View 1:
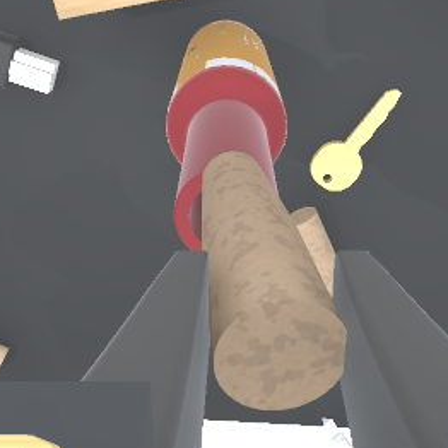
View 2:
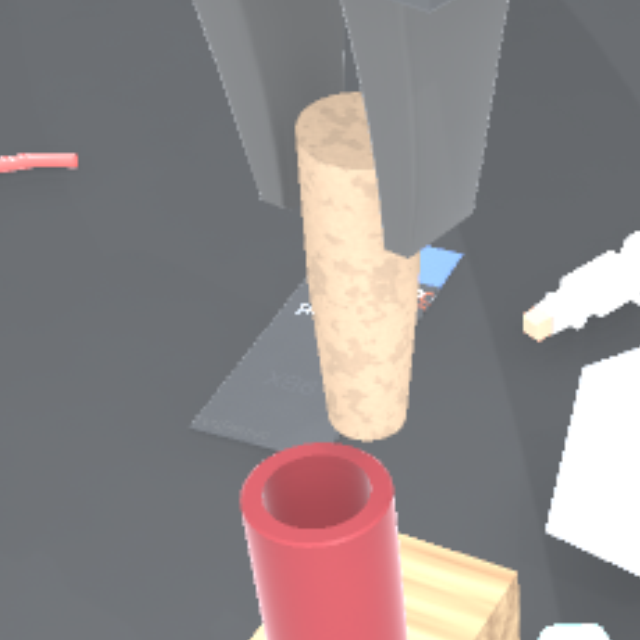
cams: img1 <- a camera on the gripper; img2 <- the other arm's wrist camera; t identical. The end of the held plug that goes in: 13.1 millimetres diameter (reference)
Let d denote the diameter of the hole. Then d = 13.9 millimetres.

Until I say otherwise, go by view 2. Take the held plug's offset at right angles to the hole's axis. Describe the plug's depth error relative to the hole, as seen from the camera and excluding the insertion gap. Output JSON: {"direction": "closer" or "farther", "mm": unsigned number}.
{"direction": "farther", "mm": 6.6}
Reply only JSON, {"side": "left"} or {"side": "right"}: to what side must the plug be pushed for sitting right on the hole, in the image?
{"side": "left"}
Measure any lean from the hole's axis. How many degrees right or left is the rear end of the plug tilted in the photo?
3° right.
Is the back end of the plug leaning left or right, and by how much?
Right, 3°
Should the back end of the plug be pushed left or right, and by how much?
Left, 3°
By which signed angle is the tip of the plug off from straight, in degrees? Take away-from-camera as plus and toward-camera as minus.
+5°
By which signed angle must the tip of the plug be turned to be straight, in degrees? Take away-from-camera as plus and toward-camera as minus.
-5°
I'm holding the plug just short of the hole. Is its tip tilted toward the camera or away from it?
Away from the camera.
